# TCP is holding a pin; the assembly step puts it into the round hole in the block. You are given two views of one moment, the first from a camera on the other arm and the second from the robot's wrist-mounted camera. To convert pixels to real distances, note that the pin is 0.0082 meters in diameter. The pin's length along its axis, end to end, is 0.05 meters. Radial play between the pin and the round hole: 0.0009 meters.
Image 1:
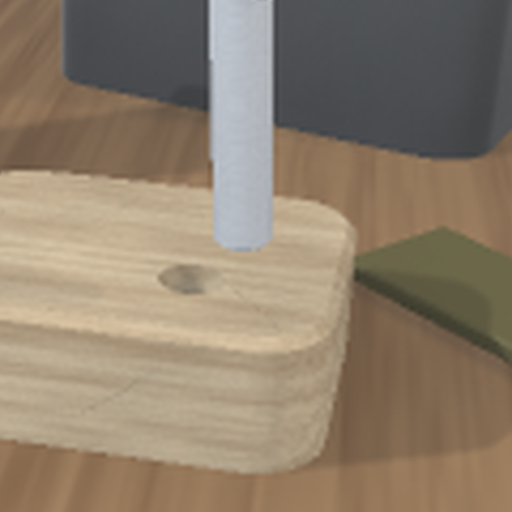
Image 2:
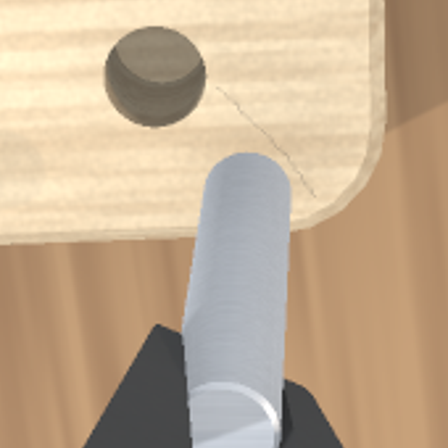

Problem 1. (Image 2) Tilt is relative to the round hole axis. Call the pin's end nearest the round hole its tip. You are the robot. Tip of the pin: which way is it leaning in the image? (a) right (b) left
a

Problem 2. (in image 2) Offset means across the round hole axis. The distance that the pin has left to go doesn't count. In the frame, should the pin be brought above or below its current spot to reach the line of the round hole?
Above

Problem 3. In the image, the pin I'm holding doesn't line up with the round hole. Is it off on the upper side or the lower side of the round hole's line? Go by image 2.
lower

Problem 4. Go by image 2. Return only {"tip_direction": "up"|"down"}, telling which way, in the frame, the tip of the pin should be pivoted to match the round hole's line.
{"tip_direction": "down"}

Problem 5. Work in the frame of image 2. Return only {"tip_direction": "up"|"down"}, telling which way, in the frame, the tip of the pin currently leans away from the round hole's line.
{"tip_direction": "up"}

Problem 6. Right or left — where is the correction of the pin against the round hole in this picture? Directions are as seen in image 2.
Left
